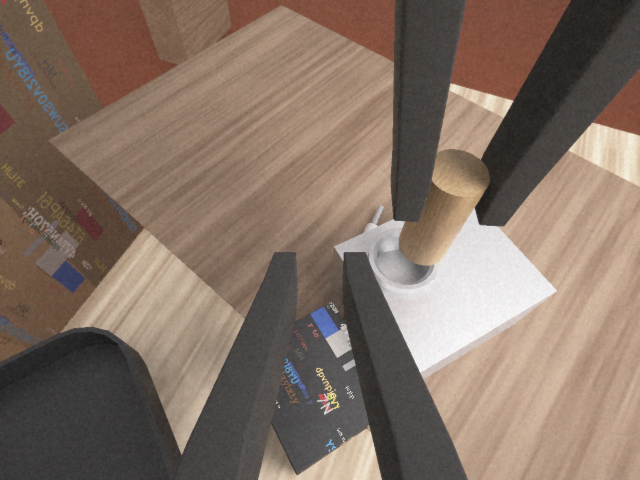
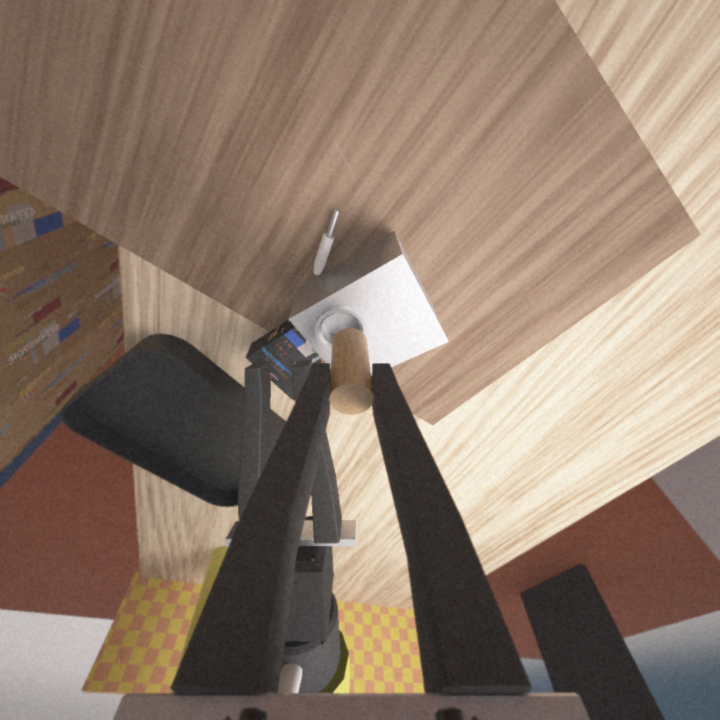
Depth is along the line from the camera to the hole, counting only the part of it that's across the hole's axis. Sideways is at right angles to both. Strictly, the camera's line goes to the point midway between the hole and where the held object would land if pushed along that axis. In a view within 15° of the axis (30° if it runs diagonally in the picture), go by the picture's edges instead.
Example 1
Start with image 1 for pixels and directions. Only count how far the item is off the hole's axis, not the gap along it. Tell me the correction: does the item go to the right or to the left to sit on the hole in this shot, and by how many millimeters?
To the left, 5 millimeters

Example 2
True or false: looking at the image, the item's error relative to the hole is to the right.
True
